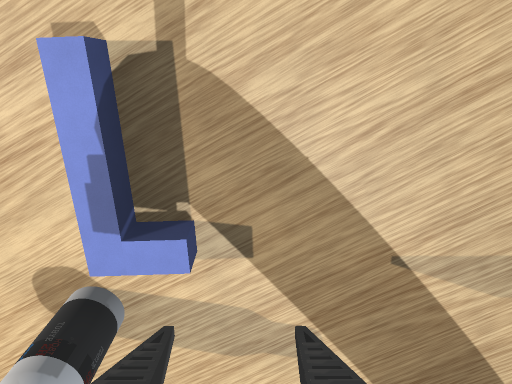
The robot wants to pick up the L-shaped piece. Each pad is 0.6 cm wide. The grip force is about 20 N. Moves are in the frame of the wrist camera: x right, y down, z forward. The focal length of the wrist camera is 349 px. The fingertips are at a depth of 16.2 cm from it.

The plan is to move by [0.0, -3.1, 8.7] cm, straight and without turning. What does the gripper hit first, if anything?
The L-shaped piece
